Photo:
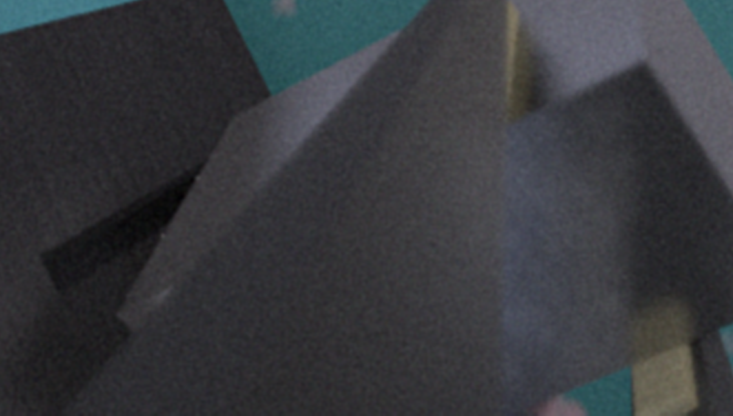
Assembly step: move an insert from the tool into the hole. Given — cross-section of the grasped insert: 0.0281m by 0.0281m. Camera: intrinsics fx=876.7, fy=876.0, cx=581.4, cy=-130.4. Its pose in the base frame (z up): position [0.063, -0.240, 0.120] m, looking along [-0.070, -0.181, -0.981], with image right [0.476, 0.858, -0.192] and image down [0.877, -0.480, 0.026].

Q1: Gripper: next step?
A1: Roll the insert 22° clockwise, as seen from its rear end. Then push it straight in.
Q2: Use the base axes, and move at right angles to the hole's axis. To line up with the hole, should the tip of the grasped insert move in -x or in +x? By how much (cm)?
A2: 0.0 cm
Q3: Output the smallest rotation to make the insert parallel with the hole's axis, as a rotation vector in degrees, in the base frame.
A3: [0, 0, 1]
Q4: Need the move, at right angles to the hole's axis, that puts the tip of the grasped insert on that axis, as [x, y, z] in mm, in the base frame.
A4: [-0.1, 0.0, 0.1]
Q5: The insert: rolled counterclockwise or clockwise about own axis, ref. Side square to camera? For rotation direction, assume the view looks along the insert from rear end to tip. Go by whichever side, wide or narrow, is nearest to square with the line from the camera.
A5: Counterclockwise
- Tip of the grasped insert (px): (267, 290)
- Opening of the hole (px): (210, 317)
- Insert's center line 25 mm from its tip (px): (460, 199)
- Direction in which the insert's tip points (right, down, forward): [-0.87, 0.47, 0.19]
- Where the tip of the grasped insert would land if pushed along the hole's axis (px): (211, 317)
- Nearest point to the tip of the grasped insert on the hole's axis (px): (266, 290)
